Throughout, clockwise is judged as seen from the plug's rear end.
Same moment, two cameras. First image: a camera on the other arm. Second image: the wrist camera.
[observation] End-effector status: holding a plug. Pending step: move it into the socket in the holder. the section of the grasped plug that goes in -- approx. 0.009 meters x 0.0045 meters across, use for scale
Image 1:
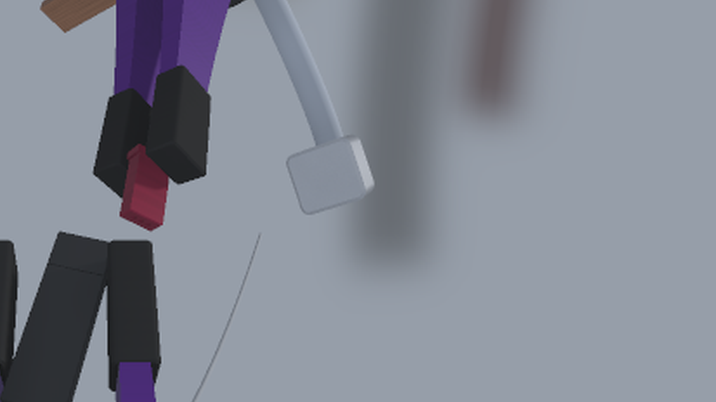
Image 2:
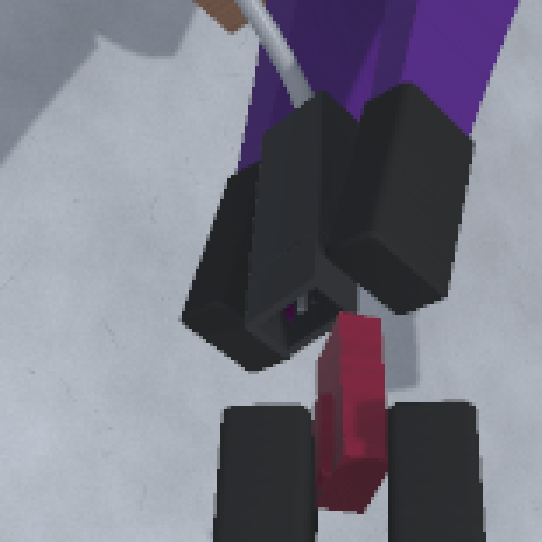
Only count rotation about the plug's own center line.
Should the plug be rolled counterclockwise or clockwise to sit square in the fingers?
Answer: Counterclockwise

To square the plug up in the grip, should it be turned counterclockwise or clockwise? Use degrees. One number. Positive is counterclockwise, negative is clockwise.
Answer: 18
